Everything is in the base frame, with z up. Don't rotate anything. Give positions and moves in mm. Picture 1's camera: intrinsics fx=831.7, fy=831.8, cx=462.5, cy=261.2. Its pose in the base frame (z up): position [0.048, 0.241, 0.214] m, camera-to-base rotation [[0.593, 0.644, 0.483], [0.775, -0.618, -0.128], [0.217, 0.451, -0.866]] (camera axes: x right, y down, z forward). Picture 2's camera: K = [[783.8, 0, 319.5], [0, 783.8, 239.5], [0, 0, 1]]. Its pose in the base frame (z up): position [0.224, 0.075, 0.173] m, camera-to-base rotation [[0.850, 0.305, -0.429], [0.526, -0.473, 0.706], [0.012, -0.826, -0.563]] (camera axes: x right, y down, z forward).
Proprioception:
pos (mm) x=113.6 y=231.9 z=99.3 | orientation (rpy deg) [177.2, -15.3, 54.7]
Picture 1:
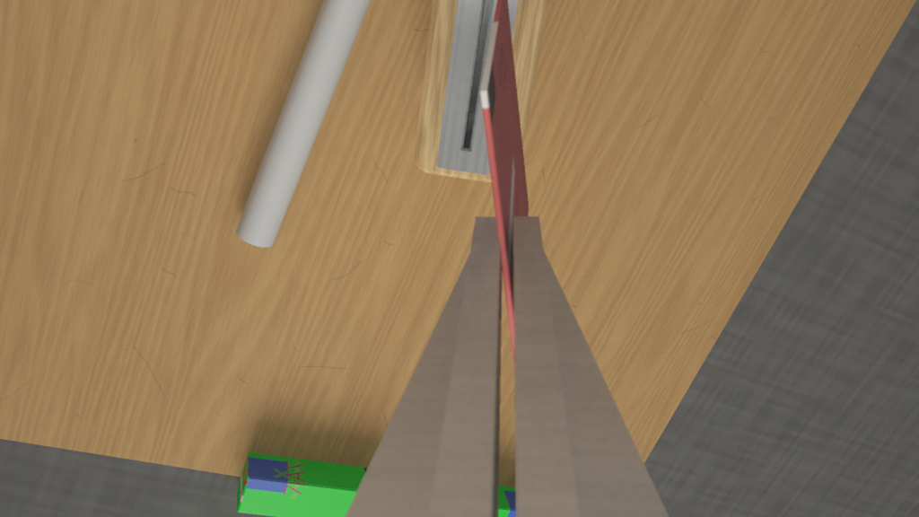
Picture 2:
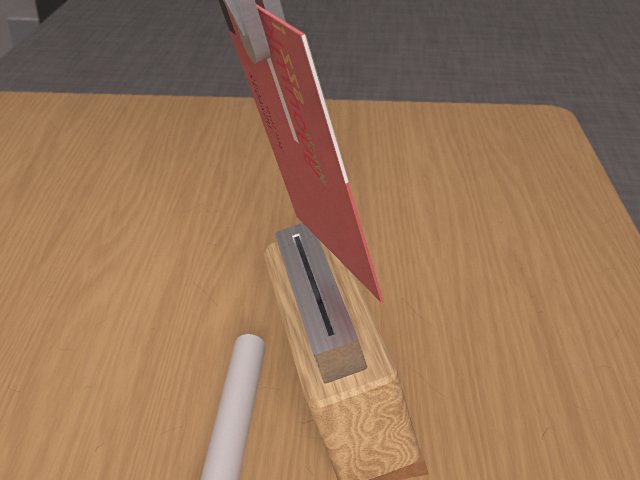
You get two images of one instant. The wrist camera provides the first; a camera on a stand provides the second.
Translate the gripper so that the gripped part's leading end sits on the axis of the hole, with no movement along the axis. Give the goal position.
x=100.6 y=231.7 z=96.7
